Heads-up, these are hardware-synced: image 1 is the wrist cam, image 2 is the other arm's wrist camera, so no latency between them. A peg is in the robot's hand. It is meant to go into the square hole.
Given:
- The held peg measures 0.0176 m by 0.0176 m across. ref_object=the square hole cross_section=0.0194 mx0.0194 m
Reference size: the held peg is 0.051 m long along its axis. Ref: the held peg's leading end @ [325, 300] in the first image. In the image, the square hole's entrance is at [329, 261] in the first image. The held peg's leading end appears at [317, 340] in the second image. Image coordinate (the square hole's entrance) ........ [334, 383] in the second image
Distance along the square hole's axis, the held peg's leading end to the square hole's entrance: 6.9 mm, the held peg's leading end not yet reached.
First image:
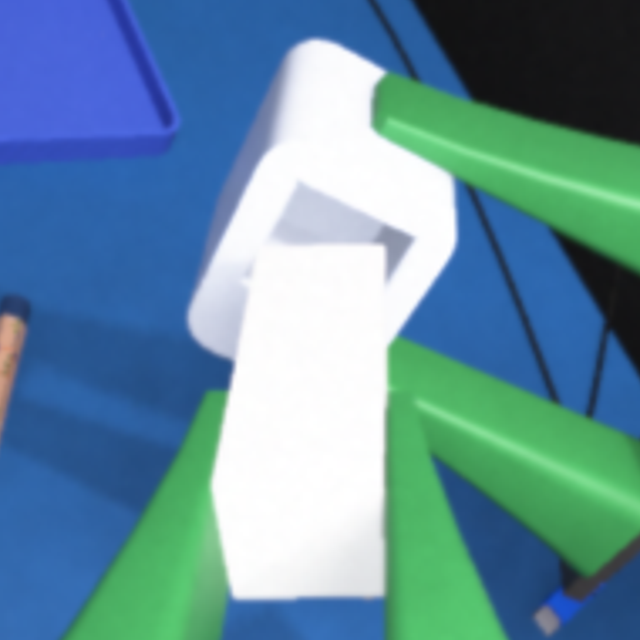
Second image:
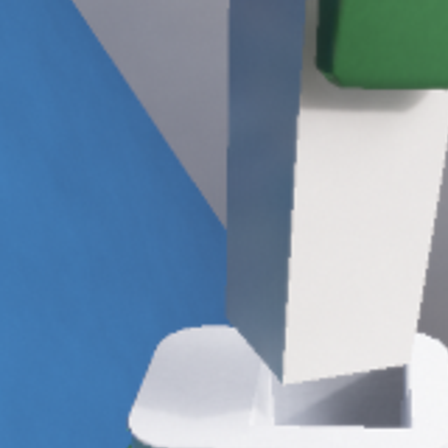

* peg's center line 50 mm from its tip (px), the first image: [304, 534]
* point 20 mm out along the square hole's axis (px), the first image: [319, 345]
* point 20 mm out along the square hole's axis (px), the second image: [332, 236]
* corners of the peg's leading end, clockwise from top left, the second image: [225, 317], [345, 302], [410, 363], [282, 384]
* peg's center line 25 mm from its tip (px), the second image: [334, 132]
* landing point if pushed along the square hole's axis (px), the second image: [318, 386]
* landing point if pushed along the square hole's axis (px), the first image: [328, 273]
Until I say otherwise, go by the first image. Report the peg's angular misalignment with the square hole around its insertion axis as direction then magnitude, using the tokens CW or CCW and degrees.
CCW 30
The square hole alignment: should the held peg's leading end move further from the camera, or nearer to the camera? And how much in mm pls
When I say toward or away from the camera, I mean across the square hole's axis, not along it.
nearer, 2 mm
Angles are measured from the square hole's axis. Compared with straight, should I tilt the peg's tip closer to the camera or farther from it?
Closer to the camera.
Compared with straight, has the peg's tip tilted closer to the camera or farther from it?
Farther from the camera.
